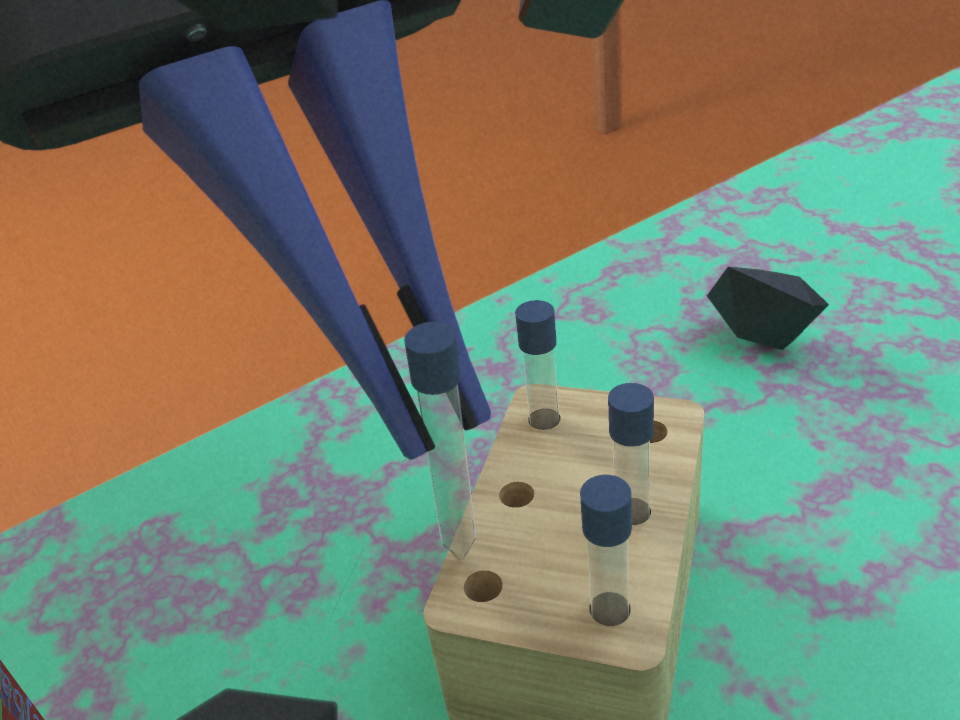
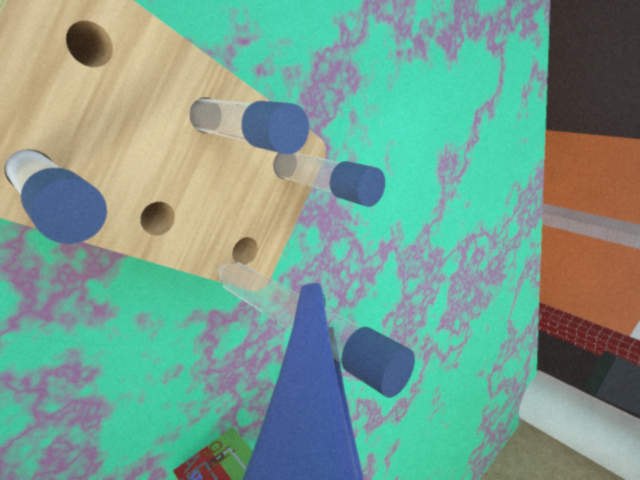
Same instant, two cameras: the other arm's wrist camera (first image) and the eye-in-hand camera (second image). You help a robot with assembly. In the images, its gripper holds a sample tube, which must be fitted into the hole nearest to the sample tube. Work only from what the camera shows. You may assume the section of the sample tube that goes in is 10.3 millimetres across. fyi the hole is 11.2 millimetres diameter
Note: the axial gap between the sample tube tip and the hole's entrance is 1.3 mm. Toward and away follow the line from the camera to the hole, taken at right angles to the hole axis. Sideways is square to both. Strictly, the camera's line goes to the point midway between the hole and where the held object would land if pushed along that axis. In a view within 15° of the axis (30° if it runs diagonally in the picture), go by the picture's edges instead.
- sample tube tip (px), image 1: (461, 557)
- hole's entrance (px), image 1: (483, 586)
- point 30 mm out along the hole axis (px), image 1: (470, 513)
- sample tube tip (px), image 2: (220, 268)
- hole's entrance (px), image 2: (245, 251)
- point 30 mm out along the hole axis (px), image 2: (292, 278)
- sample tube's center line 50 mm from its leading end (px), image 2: (310, 321)
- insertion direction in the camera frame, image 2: [-0.65, -0.28, 0.71]
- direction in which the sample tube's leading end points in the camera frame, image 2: [-0.67, -0.25, 0.70]
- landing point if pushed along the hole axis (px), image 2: (218, 267)
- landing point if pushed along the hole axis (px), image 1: (461, 559)
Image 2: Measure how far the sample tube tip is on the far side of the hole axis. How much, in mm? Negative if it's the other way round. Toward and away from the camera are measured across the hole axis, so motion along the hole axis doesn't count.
-6.0
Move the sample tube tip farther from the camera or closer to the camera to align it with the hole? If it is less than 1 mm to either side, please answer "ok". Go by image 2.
farther
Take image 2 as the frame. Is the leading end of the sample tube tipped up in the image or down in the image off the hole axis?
down
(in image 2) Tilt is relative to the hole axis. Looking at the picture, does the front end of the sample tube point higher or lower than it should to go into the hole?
lower
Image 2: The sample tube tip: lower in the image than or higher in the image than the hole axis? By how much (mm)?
lower, 10.2 mm
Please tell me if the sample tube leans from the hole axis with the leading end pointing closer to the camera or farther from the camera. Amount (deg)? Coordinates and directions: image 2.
0 deg
